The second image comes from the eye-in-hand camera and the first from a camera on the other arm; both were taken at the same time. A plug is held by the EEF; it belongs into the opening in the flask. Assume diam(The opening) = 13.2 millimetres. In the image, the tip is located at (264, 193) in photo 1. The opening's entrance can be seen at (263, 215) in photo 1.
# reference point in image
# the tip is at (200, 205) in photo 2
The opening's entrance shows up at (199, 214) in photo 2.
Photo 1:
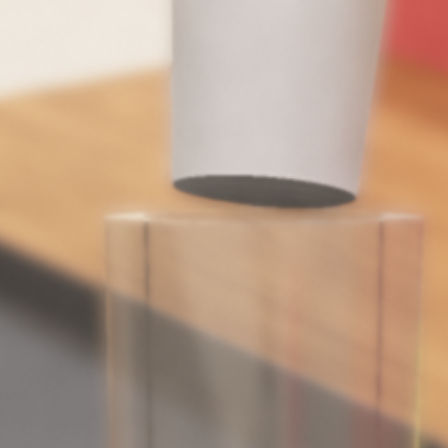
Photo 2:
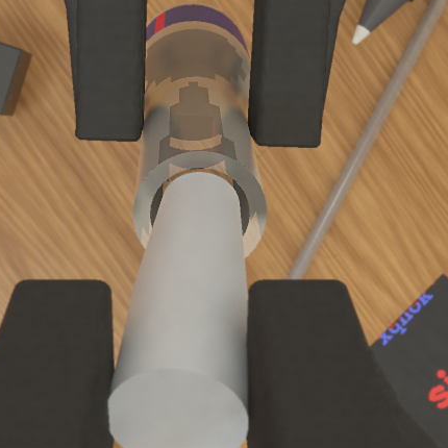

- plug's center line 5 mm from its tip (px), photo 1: (271, 98)
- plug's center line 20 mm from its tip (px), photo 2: (189, 304)
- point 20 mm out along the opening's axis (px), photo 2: (203, 284)
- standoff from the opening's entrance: 1.2 mm
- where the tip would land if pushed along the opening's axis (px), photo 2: (200, 201)
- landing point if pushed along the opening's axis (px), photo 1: (264, 216)

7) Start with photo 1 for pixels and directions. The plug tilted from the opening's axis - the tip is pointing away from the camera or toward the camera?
toward

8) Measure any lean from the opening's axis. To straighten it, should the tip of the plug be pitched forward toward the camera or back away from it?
The tip should be pitched back away from the camera.

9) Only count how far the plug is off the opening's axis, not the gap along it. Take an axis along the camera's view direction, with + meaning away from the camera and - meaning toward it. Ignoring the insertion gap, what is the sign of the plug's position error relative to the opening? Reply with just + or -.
-

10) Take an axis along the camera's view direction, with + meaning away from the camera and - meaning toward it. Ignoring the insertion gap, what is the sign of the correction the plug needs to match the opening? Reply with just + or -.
+

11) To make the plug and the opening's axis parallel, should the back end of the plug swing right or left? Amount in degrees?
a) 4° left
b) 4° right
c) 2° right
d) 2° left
a

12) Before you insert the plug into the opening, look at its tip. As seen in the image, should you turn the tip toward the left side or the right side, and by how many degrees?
The right side, 4 degrees
